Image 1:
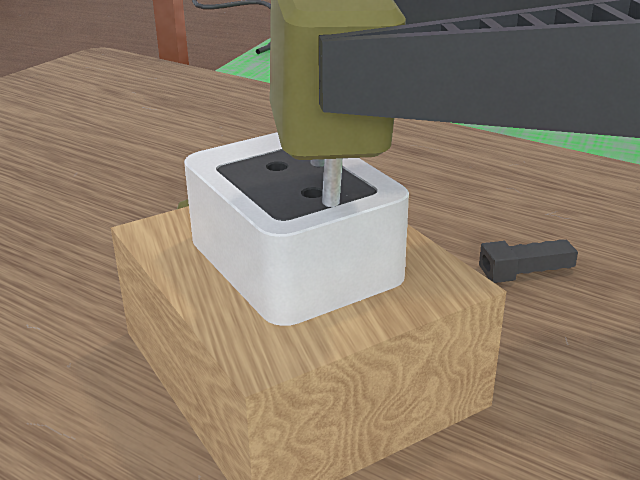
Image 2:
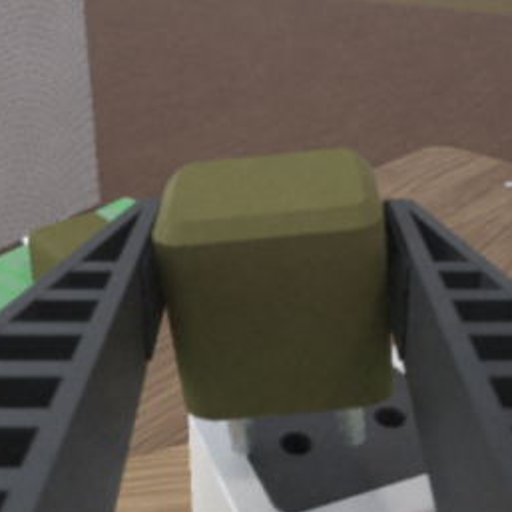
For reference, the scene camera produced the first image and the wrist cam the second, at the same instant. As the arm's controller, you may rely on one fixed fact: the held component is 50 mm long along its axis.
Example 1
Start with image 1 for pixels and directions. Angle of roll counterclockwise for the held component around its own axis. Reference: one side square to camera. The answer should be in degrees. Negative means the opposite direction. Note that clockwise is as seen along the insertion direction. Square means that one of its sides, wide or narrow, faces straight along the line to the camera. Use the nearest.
11

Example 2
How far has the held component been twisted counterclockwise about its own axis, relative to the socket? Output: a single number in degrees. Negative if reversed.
-22

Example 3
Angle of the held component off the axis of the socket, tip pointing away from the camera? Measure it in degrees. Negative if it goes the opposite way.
6

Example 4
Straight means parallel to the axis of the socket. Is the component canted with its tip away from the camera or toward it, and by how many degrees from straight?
Tip away from the camera, 6°

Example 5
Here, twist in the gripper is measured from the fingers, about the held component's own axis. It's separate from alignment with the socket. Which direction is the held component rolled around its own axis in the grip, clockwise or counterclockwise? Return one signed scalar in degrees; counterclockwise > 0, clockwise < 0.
0

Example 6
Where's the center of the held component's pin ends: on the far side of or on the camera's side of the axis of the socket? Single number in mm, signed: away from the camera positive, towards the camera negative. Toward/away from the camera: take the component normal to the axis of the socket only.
-8

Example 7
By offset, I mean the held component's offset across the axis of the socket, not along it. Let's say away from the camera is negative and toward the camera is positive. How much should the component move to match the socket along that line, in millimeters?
-8 mm

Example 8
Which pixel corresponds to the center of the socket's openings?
[294, 178]

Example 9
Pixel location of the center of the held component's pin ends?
[324, 183]

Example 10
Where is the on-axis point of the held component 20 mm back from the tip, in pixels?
[328, 112]

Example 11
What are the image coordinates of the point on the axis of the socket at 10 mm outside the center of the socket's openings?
[293, 144]

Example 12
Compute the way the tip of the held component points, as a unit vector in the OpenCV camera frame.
[-0.05, 0.81, 0.59]

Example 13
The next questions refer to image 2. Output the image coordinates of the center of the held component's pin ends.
[298, 443]

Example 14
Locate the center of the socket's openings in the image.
[344, 429]

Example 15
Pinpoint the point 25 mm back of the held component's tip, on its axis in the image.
[283, 323]

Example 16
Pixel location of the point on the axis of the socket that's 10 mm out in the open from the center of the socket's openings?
[346, 383]

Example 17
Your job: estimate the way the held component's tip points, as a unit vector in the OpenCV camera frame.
[0.11, 0.92, 0.38]

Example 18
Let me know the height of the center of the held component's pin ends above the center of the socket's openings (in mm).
2

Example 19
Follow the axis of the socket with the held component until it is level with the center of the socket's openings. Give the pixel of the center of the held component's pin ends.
[297, 454]

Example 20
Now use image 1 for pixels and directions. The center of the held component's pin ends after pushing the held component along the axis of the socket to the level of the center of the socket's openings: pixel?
[324, 191]

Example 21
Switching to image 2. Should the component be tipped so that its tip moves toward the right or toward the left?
Its tip should move toward the left.

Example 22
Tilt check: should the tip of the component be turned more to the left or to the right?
left
